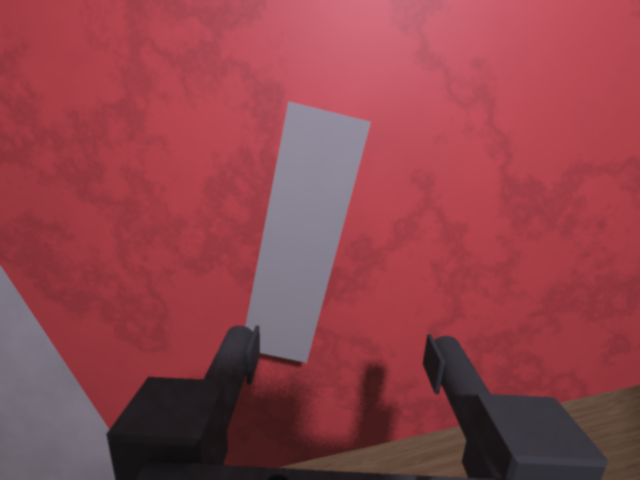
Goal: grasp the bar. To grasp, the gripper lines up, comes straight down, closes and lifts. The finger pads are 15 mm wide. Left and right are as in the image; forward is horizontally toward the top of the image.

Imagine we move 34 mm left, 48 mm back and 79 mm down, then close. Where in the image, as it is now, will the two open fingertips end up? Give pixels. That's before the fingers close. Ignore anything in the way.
(235, 331) and (335, 336)

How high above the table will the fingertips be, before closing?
7 mm

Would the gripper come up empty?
No
